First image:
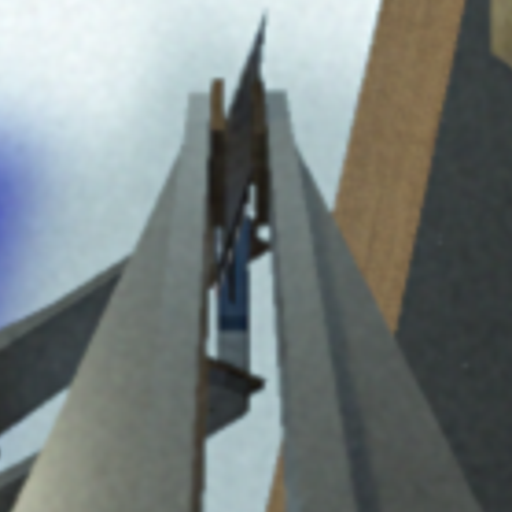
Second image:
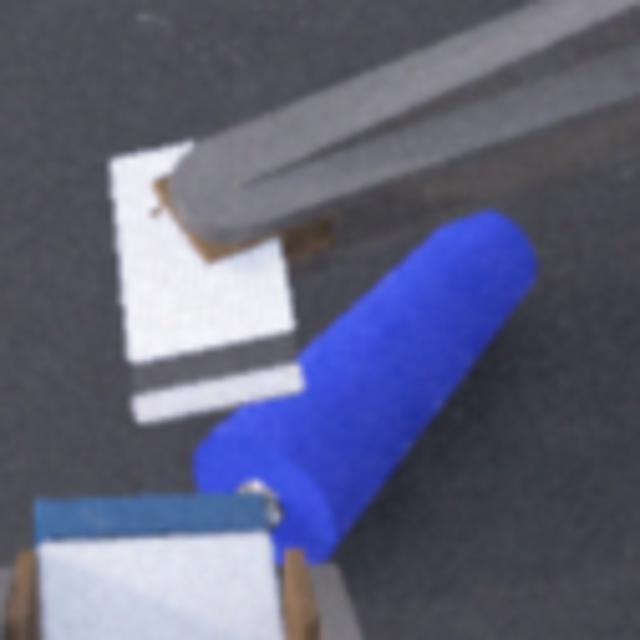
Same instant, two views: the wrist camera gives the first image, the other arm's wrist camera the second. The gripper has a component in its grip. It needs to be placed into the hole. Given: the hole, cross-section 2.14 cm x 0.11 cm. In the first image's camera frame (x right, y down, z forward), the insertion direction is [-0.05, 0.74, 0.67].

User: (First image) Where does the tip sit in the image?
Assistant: x=232, y=249

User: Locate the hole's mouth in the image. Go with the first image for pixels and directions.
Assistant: x=231, y=254

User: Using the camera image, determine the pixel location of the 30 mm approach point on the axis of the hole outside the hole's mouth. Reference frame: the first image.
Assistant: x=231, y=144

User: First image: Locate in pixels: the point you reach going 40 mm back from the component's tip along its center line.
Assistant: x=246, y=85

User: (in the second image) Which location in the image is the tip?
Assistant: x=219, y=407

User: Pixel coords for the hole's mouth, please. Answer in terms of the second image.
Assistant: x=148, y=510

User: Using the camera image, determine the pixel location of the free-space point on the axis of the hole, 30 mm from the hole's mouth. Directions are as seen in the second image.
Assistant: x=127, y=312

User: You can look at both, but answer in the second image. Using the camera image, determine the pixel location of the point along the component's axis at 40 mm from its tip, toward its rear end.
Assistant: x=190, y=181

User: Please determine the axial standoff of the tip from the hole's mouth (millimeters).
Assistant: 14.6 mm

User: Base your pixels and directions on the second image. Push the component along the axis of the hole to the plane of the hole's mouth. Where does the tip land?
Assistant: x=233, y=506

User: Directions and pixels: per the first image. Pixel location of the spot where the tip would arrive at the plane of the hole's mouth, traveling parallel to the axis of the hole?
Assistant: x=232, y=300

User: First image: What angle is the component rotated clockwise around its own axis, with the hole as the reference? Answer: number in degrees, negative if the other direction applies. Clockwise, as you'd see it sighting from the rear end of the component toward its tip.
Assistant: 16

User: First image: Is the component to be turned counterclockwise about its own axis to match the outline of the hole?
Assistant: Yes

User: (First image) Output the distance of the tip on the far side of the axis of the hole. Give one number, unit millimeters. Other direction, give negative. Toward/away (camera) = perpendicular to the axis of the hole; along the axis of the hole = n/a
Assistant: -10.1

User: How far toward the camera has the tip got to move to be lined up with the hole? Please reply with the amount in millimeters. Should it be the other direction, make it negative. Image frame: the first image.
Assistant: -10.1

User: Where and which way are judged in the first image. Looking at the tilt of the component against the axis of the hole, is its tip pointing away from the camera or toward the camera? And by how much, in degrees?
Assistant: Away, 1°

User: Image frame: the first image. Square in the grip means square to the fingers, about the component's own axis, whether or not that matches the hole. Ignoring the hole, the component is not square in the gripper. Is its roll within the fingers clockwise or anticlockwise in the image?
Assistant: Clockwise

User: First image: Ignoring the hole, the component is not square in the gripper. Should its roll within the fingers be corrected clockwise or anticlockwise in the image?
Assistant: Anticlockwise

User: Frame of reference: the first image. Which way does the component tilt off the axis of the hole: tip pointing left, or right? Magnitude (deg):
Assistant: Left, 3°

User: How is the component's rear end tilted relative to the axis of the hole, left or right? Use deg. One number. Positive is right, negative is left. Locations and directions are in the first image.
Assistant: 3
